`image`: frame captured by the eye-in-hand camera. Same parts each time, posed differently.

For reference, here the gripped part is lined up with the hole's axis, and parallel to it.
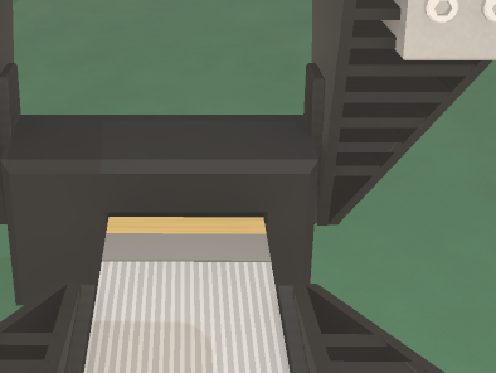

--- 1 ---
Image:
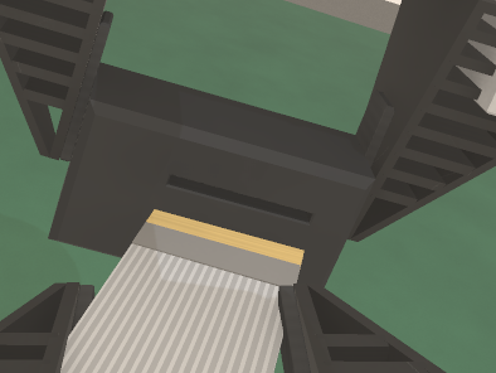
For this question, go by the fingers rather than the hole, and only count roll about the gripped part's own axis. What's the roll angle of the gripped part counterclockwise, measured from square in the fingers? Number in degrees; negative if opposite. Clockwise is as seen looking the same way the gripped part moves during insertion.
-6
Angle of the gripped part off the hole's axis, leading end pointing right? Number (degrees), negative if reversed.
+17
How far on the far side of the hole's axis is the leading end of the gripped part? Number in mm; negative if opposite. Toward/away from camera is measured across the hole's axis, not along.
+0.3
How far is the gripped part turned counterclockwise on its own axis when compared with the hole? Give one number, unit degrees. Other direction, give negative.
+12
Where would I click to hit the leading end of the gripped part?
(226, 232)

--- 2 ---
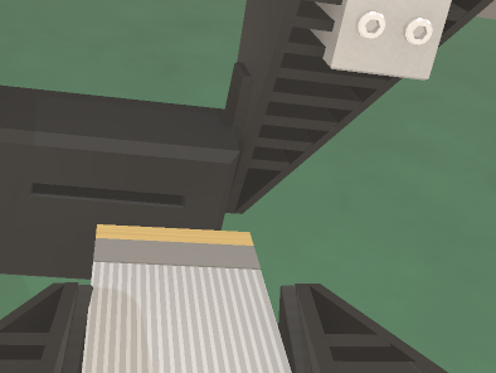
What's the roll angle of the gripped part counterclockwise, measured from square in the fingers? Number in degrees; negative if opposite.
-5
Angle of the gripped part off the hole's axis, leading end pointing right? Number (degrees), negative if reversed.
+2
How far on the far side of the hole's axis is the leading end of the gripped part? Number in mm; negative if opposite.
+3.4
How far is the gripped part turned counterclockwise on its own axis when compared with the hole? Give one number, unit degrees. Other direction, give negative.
+4
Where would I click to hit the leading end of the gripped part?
(173, 231)

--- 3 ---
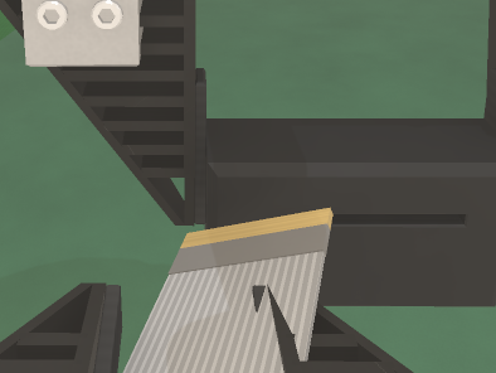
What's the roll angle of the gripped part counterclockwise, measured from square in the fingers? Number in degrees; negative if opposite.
+23
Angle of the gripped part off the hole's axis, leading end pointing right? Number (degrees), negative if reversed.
+16
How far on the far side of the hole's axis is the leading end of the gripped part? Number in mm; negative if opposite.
-8.3
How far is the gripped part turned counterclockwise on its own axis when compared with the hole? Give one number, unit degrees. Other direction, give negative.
+23
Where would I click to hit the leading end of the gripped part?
(256, 224)

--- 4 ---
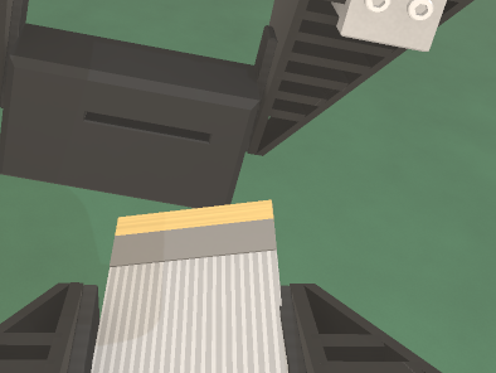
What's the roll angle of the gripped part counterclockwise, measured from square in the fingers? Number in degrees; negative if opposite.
+11
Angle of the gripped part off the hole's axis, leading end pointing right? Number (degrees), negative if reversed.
+2
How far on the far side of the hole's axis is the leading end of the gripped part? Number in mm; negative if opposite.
-4.8
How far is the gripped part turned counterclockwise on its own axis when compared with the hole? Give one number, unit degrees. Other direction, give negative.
+22
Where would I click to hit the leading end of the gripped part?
(194, 211)
